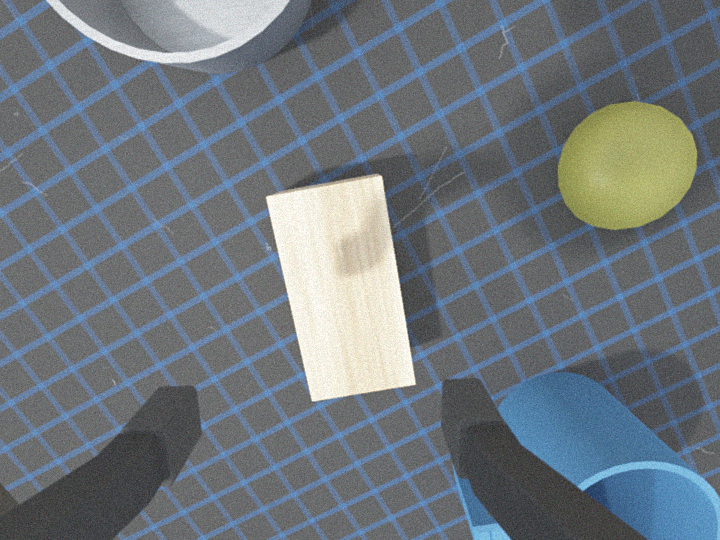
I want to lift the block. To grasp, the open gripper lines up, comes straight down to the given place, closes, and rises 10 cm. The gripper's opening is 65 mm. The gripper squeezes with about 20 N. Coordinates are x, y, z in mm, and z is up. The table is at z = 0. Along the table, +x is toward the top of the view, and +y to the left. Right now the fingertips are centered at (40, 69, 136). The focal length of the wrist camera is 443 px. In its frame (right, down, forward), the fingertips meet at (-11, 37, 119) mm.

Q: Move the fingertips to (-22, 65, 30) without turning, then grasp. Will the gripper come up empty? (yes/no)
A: yes

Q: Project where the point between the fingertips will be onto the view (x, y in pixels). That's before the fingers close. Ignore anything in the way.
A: (346, 405)

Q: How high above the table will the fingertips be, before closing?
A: 30 mm
